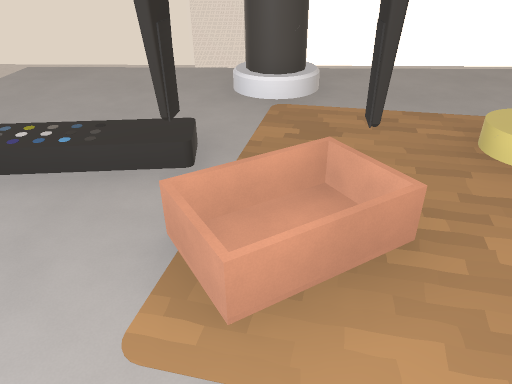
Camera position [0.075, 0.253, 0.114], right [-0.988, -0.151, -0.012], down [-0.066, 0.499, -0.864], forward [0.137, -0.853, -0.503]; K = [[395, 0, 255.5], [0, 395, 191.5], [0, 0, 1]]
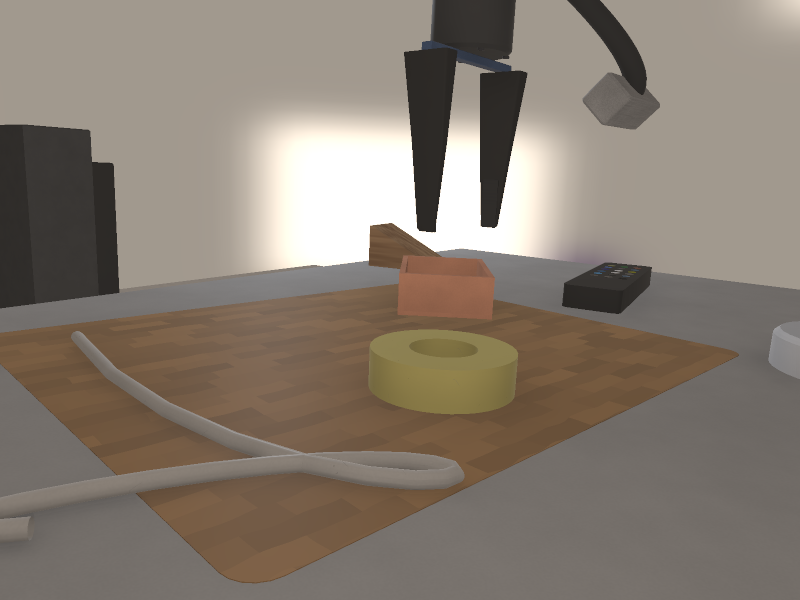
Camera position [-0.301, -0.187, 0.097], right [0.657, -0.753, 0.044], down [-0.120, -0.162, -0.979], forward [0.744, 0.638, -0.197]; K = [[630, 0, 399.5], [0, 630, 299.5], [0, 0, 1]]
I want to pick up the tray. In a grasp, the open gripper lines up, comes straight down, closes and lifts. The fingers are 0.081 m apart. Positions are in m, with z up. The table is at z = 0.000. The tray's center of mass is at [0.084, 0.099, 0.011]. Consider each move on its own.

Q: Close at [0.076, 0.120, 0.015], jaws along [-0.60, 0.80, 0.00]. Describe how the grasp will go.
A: It's held firmly, and lifts cleanly.

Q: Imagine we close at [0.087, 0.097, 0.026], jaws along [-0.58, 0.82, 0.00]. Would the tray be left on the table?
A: No

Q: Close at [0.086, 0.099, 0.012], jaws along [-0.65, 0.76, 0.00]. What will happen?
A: It's held firmly, and lifts cleanly.

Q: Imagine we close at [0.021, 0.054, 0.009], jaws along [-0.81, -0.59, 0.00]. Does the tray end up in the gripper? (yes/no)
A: yes

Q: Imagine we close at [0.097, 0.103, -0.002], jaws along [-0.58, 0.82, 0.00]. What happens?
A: A finger hits the table on the way in.

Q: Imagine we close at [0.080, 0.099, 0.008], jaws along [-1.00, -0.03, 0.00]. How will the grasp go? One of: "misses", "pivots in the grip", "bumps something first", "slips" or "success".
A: bumps something first

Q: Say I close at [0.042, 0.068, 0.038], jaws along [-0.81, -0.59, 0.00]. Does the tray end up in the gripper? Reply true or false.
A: false

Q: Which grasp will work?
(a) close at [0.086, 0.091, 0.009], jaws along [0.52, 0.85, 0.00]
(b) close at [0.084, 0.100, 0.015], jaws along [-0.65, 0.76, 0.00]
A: (b)
